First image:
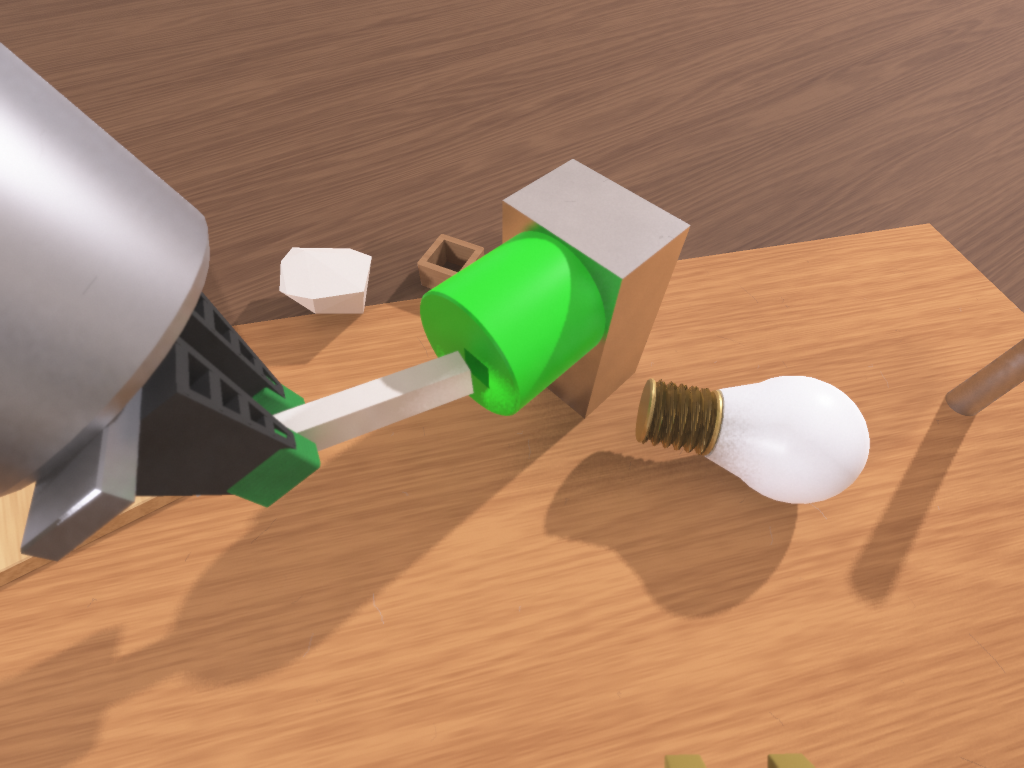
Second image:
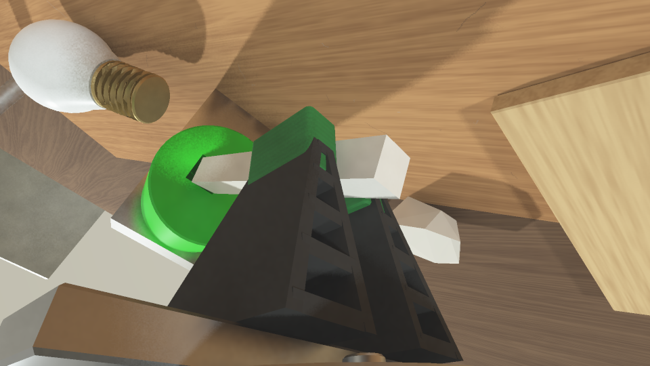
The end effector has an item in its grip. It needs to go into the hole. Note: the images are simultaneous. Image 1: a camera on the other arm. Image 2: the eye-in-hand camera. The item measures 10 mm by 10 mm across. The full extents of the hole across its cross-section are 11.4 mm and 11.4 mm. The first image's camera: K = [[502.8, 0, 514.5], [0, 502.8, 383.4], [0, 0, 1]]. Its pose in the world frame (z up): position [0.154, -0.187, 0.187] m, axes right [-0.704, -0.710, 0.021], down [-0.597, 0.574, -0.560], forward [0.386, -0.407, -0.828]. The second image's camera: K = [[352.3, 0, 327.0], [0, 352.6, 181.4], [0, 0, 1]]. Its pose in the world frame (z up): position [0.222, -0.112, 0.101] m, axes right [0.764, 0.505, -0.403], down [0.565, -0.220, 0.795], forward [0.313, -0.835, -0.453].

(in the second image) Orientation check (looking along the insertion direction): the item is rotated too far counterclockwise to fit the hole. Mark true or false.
True
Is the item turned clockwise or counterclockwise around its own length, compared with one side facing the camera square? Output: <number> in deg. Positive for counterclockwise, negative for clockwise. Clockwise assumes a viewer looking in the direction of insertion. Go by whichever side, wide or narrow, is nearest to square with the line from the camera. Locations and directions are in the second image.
-29.1
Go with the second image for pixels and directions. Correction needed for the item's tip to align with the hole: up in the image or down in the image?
up
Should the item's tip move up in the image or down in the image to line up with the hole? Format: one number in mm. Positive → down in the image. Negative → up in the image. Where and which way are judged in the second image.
-1.6
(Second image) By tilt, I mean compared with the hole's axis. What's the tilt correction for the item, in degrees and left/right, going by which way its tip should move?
15.6° right
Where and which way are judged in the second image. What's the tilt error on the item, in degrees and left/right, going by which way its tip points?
15.6° left
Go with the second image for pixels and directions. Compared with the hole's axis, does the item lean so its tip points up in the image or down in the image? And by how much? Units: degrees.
up, 9.8°
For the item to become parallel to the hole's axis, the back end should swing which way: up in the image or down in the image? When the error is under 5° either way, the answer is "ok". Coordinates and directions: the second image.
up
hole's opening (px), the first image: (476, 368)
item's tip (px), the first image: (465, 372)
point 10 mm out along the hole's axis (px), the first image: (453, 386)
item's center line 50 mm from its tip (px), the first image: (305, 430)
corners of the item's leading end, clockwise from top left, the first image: (457, 350), (470, 370), (473, 393), (461, 373)
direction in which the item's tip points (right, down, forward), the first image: [0.90, -0.34, 0.28]
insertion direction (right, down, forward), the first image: [0.71, -0.57, 0.41]
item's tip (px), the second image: (208, 175)
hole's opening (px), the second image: (207, 174)
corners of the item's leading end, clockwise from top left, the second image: (203, 157), (225, 169), (214, 193), (191, 181)
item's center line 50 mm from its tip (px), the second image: (296, 171)
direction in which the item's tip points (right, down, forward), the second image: [-0.71, 0.01, 0.70]
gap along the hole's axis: 4.1 mm
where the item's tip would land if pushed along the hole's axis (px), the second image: (206, 178)
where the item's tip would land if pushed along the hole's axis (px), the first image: (475, 364)
